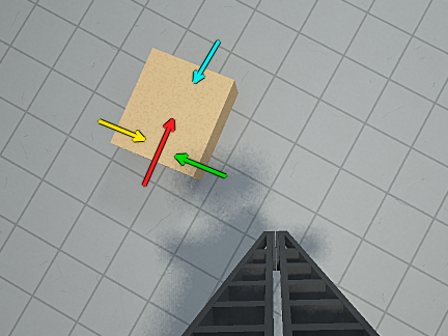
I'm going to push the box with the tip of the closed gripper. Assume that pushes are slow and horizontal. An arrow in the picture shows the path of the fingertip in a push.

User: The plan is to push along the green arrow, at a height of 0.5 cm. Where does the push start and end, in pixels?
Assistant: From (224, 176) to (176, 156)

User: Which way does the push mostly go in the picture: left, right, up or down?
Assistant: left

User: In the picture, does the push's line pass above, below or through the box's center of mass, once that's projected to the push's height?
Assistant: Below it

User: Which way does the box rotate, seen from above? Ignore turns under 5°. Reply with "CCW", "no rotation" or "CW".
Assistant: CW
